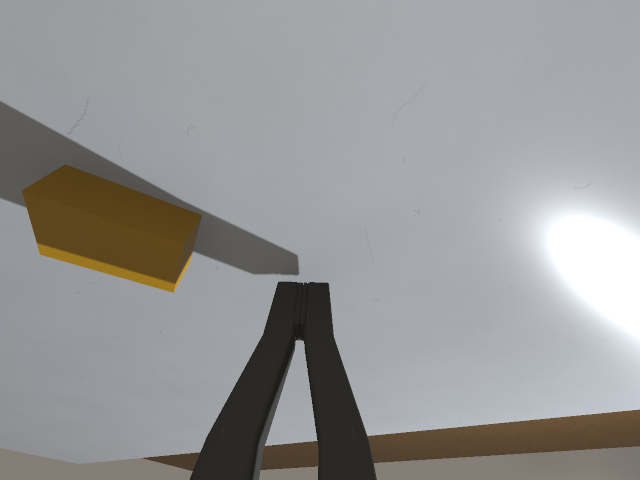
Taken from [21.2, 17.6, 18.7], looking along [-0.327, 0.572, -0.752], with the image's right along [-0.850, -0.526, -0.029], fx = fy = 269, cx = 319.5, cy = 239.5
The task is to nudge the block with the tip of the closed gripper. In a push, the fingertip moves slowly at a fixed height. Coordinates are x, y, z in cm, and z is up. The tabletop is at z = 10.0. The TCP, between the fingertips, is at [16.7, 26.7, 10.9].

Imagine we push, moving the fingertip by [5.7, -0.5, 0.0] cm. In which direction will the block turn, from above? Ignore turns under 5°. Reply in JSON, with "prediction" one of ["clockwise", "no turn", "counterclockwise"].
{"prediction": "counterclockwise"}

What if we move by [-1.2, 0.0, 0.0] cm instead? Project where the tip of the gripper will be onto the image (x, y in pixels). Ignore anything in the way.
[325, 300]

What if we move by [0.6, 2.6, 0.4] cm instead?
[267, 321]

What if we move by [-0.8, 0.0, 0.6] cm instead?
[317, 308]

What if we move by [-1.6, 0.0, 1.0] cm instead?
[331, 320]

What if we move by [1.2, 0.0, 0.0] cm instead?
[280, 282]
